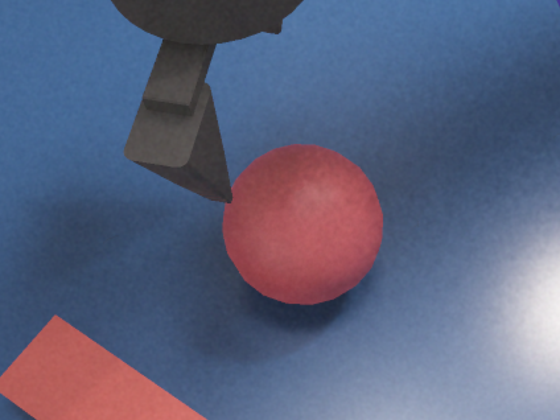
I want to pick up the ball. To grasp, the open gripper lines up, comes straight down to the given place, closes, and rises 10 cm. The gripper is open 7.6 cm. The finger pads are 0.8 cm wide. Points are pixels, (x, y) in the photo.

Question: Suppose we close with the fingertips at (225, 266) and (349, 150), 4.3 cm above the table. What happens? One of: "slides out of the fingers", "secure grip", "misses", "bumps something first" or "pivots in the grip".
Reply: secure grip
